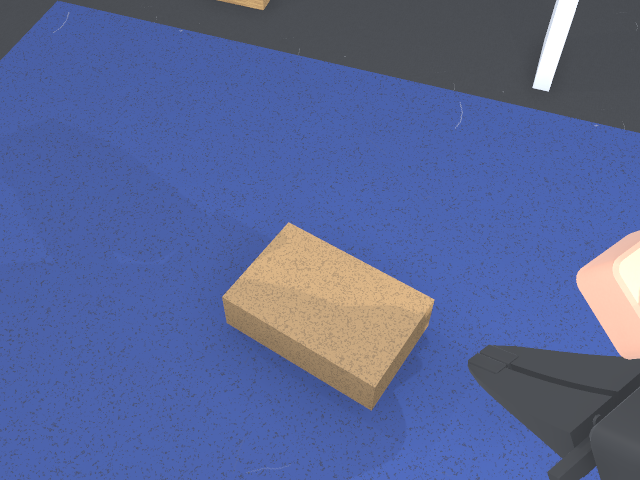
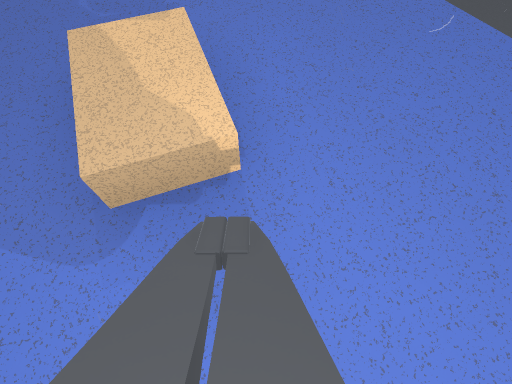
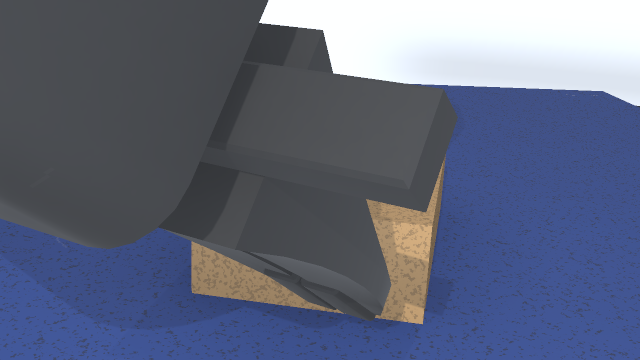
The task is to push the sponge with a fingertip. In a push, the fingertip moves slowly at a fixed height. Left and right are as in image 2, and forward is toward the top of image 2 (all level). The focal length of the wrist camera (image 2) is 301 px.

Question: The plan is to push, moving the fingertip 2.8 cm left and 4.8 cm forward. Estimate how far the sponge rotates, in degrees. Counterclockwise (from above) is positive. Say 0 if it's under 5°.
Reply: 0

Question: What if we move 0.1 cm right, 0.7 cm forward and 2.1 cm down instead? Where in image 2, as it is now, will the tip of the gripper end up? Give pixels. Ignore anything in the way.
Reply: (235, 229)
